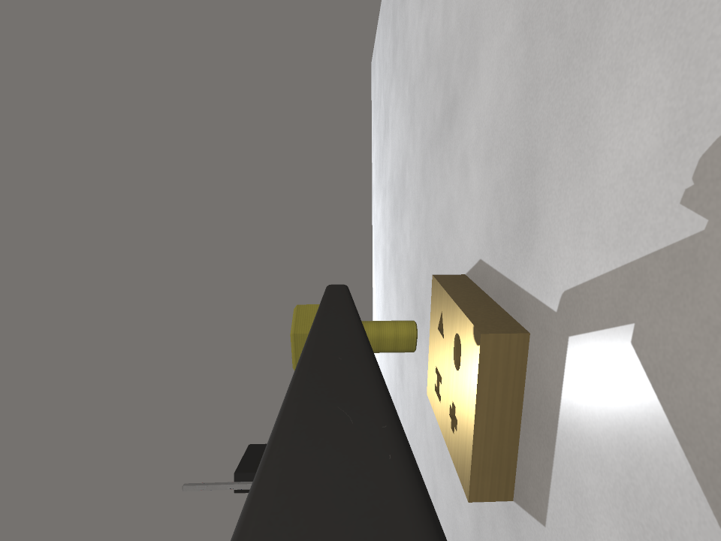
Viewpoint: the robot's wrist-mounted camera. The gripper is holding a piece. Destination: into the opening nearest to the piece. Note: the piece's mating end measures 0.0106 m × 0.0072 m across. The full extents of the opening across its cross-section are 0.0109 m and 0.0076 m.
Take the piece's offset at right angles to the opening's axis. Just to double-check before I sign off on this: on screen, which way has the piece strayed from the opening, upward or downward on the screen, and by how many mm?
Upward, 5 mm

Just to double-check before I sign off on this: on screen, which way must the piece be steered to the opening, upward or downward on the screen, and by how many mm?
Downward, 5 mm
